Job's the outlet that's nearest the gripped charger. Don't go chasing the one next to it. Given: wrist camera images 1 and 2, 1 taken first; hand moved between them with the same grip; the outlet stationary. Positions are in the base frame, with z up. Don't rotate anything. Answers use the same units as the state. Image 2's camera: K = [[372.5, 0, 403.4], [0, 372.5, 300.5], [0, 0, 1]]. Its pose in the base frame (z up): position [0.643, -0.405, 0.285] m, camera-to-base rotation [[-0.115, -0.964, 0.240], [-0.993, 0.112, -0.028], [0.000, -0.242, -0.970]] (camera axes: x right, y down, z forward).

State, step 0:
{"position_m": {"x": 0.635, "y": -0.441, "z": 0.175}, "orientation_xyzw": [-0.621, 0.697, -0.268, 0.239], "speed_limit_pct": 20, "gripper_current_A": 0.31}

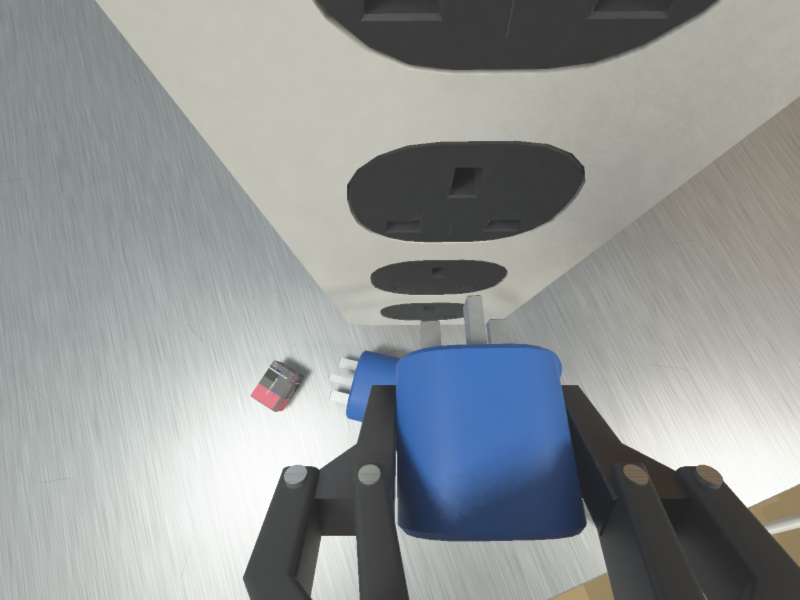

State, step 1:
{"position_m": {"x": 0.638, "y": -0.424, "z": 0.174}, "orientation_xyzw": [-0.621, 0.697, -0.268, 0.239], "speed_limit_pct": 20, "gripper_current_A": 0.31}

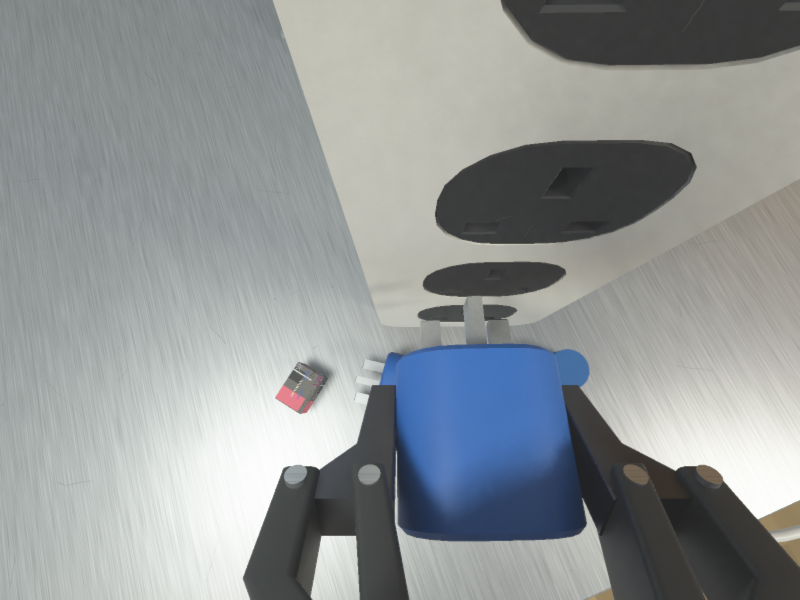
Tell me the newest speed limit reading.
20%
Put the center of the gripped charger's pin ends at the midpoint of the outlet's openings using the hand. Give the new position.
{"x": 0.647, "y": -0.433, "z": 0.172}
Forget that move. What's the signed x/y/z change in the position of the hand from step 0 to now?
{"x": 0.003, "y": 0.017, "z": -0.001}
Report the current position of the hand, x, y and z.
{"x": 0.638, "y": -0.424, "z": 0.174}
